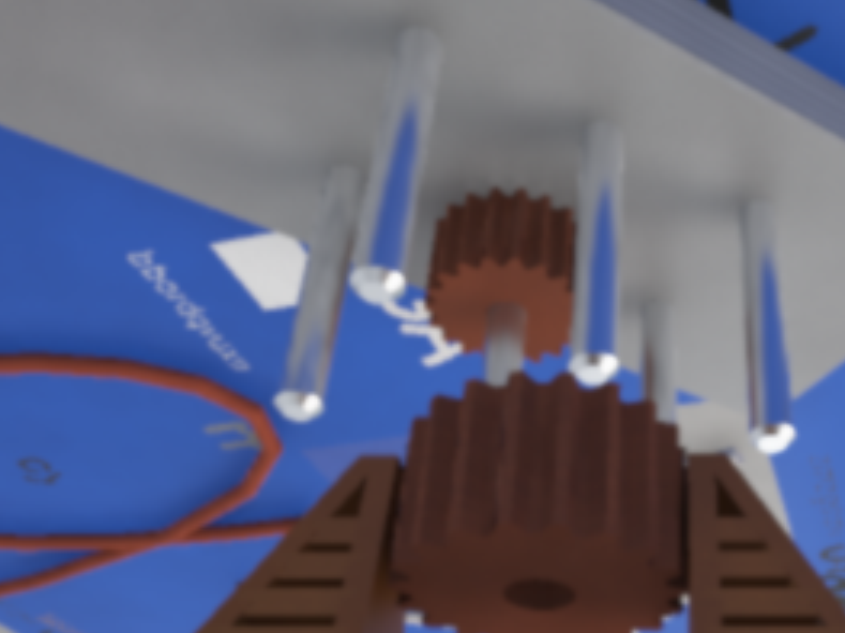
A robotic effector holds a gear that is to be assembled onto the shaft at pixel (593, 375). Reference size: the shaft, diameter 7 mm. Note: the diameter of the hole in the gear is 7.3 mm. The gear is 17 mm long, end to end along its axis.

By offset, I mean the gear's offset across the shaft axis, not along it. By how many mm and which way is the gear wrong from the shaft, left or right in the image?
5.1 mm left
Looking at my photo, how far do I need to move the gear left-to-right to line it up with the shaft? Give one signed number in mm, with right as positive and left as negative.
+5.1 mm
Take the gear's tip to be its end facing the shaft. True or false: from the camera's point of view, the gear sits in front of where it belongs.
True
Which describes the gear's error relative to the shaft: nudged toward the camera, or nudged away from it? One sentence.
It's nudged toward the camera.
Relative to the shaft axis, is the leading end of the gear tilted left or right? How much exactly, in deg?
0°
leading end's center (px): [548, 453]
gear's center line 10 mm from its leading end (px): [543, 535]
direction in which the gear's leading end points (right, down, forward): [0.01, -0.85, 0.53]
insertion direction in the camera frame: [0.01, -0.85, 0.53]
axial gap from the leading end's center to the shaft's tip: 30.0 mm
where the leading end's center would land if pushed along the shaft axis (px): [560, 245]
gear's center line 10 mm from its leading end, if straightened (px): [543, 535]
